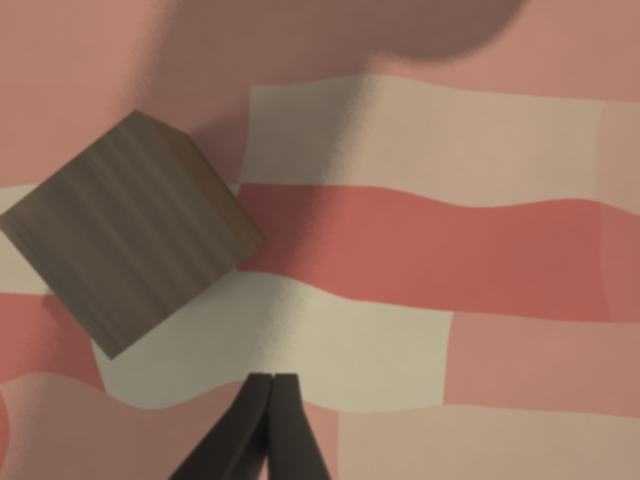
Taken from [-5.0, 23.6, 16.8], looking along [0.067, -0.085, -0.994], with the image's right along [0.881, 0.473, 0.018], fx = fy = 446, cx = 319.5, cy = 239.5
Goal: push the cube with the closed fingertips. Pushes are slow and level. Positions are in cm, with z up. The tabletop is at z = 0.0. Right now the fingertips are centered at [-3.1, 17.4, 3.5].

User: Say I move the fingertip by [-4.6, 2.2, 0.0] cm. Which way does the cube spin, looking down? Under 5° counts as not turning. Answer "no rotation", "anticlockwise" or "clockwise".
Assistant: no rotation

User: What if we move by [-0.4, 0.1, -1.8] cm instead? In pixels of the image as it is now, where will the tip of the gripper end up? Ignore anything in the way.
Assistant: [268, 368]

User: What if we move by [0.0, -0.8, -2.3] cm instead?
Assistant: [268, 386]
